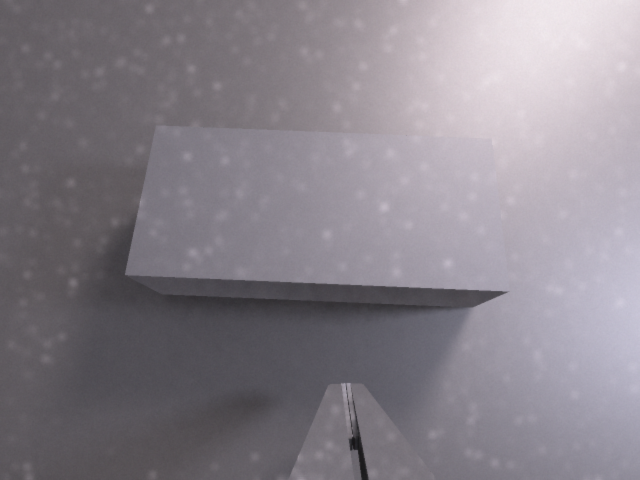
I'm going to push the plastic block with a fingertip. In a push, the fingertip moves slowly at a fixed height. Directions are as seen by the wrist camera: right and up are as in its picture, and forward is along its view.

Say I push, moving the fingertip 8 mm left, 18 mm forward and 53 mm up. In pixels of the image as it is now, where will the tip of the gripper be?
(324, 240)

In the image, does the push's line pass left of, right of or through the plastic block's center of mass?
Through it

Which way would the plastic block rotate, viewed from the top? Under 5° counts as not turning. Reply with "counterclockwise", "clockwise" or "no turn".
no turn
